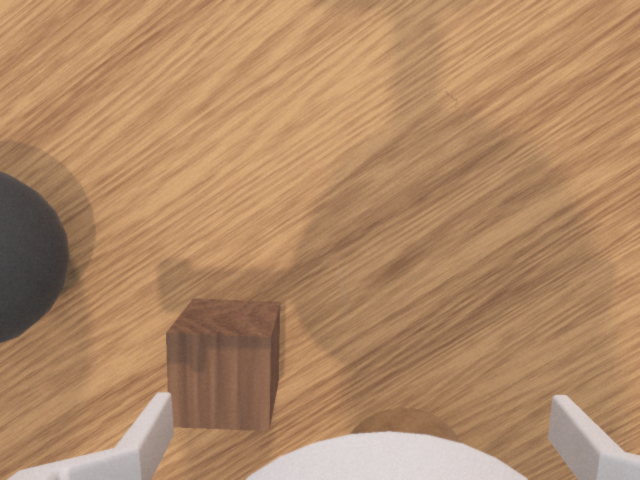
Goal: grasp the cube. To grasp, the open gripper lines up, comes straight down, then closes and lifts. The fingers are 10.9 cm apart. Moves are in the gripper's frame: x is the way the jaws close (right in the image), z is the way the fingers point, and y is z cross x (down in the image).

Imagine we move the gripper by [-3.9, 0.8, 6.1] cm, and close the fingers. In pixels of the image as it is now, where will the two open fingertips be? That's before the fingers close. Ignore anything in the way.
[124, 349] and [389, 351]

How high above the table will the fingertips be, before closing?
0.9 cm

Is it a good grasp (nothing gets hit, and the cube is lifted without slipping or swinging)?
Yes.

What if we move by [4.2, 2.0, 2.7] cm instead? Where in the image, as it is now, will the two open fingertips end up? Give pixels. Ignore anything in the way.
[317, 425] and [630, 427]

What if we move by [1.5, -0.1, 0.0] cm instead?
[224, 412] and [603, 414]

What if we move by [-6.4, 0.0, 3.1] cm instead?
[18, 365] and [328, 367]
